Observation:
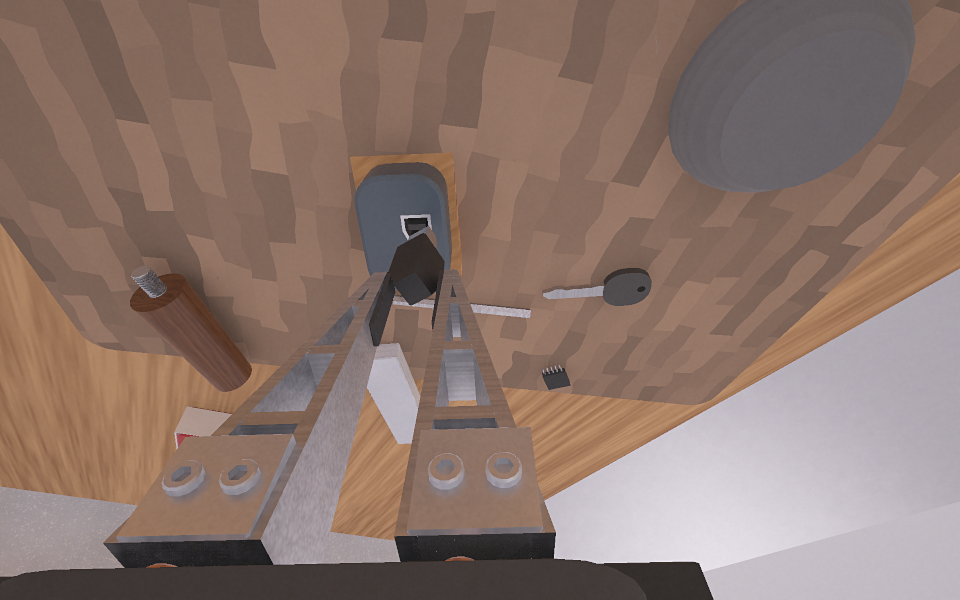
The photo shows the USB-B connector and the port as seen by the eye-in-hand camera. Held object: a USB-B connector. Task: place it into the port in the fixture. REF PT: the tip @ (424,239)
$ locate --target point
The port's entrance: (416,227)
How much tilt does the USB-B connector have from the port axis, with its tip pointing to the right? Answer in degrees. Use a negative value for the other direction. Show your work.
Tip at (424,239)
30 mm back along its center line: (414,282)
If it were straight, that would be at (414,282)
The difference has a component of 0.0 px to the right
At about 3.5 px/mm, that's 0.0 / 3.5 = 0.0 mm
Its tail end leans asin(0.0 / 30) = 0° that way
Answer: 0
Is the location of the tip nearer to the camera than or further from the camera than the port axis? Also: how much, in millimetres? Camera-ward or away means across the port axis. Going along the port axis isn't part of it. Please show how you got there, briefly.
Tip at (424,239), port at (416,227)
Gap along the axis ≈ 10.8 mm
Pushed straight in, it lands at (428,226)
Its miss has a component of 4.1 px nearer to the camera
Scale that way ≈ 2.51 px/mm
Offset = 4.1 / 2.51 = 1.6 mm
Answer: Nearer, 1.6 mm
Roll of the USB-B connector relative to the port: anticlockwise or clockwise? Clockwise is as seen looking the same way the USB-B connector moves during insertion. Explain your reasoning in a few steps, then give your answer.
Across its tip, its midline runs from (419,230) to (430,247)
Matched to the port, that would run from (423,229) to (426,248)
So it's rolled about 27° anticlockwise
Answer: Anticlockwise
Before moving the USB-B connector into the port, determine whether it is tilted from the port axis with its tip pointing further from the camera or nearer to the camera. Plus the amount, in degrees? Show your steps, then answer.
If it were straight, the USB-B connector would be seen about 26° from end-on
It's seen about 26° from end-on
Its tail end leans 26 - 26 = 0°
Answer: 0°
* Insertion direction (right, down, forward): [0.00, -0.53, 0.85]
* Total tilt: 0°
